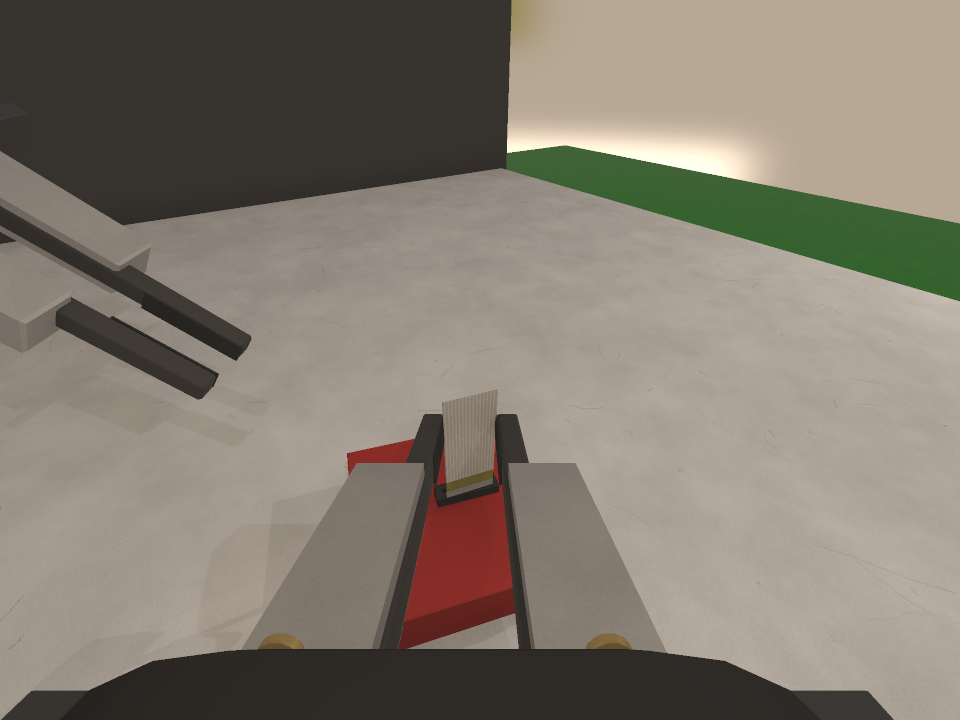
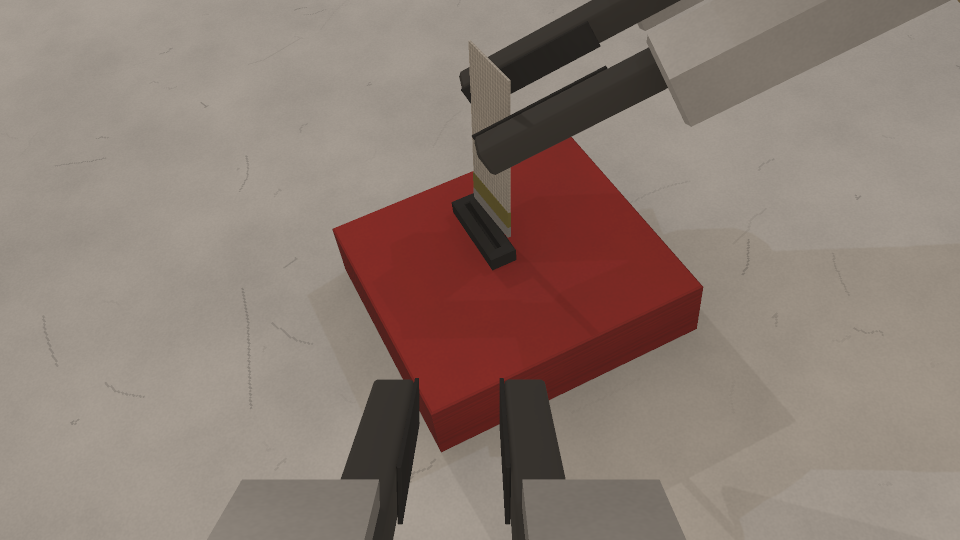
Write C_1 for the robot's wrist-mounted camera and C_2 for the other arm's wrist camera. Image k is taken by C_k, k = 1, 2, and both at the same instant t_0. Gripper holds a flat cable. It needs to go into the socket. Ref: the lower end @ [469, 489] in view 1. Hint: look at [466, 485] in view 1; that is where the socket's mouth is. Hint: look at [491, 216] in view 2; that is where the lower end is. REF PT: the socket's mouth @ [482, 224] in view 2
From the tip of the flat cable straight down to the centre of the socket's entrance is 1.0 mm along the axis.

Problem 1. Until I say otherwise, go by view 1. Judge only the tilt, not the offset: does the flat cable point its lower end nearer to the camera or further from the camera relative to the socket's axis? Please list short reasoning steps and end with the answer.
Lower end at [469, 489]
50 mm back along its center line: [470, 406]
If it were straight, that would be at [468, 399]
The difference has a component of 6.9 px nearer to the camera
At about 1.84 px/mm, that's 6.9 / 1.84 = 3.8 mm
Its upper end leans asin(3.8 / 50) = 4° that way, so its lower end points further from the camera
So: Further
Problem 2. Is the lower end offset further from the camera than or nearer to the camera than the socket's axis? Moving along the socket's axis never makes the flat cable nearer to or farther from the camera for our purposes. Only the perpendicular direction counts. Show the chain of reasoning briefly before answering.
View 1: lower end at [469, 489], socket at [466, 485]
View 2: lower end at [491, 216], socket at [482, 224]
Let g be the gap along the axis, d the offset away from view 1's camera, and s the offset to the right in view 1
s ≈ 1.6 mm
In view 1 it looks -1.9 mm out along the axis: 0.63 g + 0.78 d = -1.9
In view 2 it looks 3.1 mm across the axis (right is positive): -0.99 d - 0.1 s = 3.1
Solving: g = 1.1 mm, d = -3.3 mm
So: Nearer
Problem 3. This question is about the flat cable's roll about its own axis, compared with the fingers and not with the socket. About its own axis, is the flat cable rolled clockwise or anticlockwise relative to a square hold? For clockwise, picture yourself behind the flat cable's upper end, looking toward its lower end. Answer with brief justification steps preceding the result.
Across its lower end, its midline runs from [446, 496] to [492, 482]
Square in the fingers, that would run from [445, 489] to [493, 489]
So it's rolled about 21° anticlockwise
So: Anticlockwise
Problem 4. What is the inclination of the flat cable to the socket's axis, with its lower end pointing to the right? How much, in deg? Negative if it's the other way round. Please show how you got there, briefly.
Lower end at [469, 489]
50 mm back along its center line: [470, 406]
If it were straight, that would be at [468, 399]
The difference has a component of 2.3 px to the right
At about 2.81 px/mm, that's 2.3 / 2.81 = 0.8 mm
Its upper end leans asin(0.8 / 50) = 1° that way, so its lower end points to the left
So: -1
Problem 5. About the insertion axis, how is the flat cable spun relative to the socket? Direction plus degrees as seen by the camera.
CCW 4°
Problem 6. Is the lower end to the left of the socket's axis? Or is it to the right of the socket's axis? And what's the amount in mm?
Right, 1.6 mm
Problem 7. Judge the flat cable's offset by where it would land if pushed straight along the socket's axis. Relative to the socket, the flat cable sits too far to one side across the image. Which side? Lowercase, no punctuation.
right
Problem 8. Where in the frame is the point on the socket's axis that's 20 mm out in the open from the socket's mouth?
[465, 452]
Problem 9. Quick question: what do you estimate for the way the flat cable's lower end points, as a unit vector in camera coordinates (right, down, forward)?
[-0.02, 0.77, 0.63]
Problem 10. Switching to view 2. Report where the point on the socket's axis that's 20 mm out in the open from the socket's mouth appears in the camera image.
[476, 176]
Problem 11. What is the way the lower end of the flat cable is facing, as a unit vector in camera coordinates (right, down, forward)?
[0.02, 0.67, 0.75]
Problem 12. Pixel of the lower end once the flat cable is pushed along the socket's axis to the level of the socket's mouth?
[492, 218]
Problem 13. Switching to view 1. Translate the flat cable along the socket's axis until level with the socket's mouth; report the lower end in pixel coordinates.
[469, 491]
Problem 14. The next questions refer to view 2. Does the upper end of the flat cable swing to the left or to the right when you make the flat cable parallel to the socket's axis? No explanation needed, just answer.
Left
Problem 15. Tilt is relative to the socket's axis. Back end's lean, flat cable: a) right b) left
a
